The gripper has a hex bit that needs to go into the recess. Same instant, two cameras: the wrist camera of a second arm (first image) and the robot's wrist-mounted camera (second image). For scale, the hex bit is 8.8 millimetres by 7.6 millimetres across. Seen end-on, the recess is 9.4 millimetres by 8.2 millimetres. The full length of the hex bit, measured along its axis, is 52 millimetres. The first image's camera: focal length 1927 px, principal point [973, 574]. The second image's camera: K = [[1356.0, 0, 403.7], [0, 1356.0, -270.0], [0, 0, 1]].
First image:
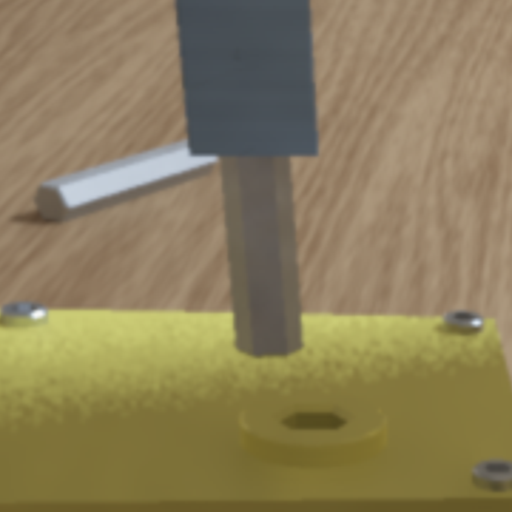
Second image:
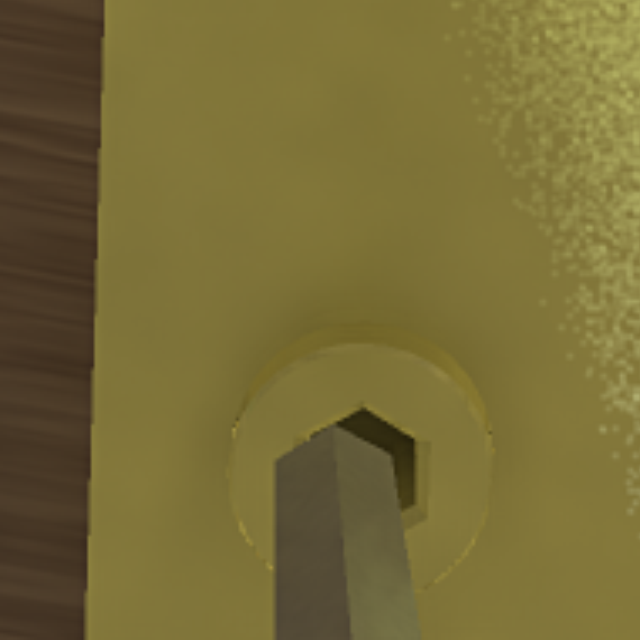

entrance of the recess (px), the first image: [313, 416]
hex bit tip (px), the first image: [270, 351]
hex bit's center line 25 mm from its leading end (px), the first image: [255, 166]
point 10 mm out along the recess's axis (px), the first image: [312, 349]
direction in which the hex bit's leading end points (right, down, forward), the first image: [-0.05, 0.93, 0.35]
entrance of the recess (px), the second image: [361, 477]
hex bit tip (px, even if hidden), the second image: [332, 487]
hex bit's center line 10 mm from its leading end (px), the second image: [340, 583]
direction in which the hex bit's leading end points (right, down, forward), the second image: [-0.10, 0.00, 1.00]
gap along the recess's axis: 10.2 mm
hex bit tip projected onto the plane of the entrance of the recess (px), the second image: [340, 403]
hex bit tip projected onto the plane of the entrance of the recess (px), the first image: [272, 421]
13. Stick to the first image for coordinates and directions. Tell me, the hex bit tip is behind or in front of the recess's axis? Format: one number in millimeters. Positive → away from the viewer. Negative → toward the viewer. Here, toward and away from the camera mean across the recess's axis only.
-1.7
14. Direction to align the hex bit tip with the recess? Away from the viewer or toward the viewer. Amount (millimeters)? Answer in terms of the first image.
away, 1.7 mm
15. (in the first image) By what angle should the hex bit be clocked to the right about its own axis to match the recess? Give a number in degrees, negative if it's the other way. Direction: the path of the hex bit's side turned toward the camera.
-2.2
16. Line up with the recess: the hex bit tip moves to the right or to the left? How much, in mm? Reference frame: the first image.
right, 5.4 mm
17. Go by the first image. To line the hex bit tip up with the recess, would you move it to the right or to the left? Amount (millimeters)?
right, 5.4 mm
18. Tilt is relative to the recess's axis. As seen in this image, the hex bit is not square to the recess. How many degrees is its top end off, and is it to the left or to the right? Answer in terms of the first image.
2.3 degrees, to the left
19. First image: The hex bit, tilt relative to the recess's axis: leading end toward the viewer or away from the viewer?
toward
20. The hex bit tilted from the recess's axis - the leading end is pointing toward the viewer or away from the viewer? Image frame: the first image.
toward
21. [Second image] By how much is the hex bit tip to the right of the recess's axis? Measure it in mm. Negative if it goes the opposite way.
-1.9
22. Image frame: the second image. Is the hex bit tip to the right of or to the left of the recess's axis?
left
